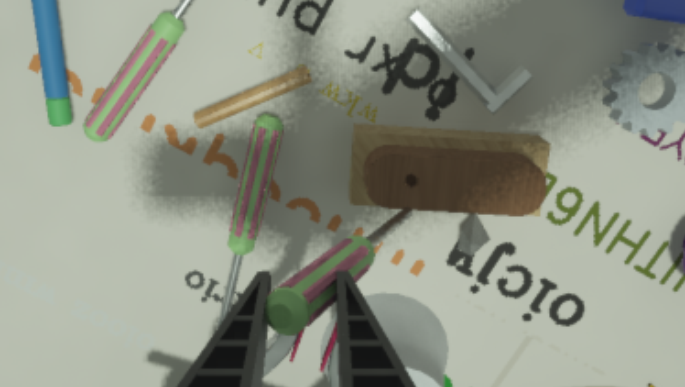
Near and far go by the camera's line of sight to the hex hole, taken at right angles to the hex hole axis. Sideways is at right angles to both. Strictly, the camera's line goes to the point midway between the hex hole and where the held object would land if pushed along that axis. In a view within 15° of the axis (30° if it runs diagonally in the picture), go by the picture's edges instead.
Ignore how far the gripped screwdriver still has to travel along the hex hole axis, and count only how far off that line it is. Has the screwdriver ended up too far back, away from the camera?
Yes
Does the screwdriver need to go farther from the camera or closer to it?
Closer to the camera, by 11.8 mm.
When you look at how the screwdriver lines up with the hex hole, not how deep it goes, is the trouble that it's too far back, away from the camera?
Yes
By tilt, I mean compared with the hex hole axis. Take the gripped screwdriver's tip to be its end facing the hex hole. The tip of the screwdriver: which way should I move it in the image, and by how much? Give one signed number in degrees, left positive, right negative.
17°
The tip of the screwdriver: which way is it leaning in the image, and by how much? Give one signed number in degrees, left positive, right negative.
-17°
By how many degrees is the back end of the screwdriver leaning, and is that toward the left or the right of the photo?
17°, toward the left.
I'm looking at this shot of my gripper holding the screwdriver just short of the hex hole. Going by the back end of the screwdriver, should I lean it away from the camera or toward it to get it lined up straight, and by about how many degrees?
Away from the camera, 12°
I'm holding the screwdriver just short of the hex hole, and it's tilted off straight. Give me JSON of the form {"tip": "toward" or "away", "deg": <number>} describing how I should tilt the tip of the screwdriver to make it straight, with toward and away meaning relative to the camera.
{"tip": "toward", "deg": 12}
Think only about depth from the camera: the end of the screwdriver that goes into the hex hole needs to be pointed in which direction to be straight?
Toward the camera
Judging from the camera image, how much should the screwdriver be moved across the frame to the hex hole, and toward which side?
6.2 mm toward the right
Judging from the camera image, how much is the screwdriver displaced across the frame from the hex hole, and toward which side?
6.2 mm toward the left
